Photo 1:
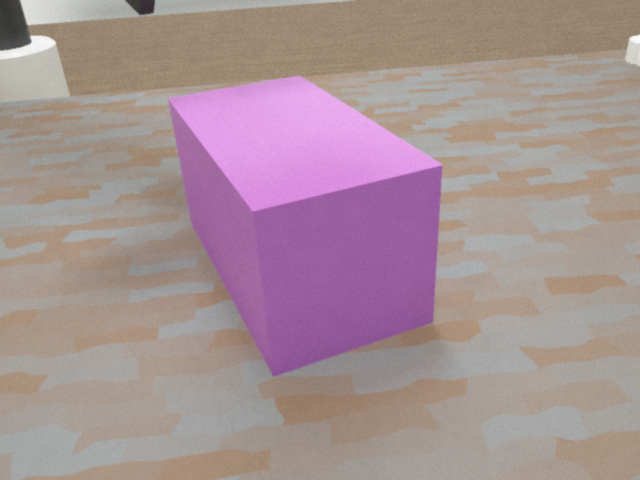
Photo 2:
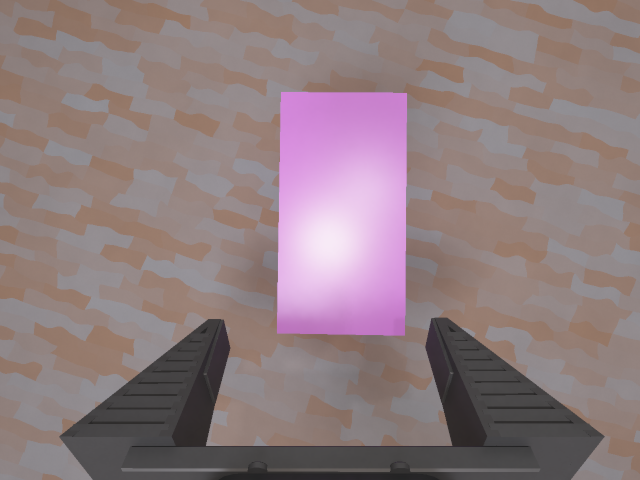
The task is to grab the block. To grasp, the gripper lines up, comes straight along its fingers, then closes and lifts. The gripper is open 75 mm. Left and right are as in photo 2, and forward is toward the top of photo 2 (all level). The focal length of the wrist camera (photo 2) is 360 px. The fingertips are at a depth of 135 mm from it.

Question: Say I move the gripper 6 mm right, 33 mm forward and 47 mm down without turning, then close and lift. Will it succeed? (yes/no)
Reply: yes
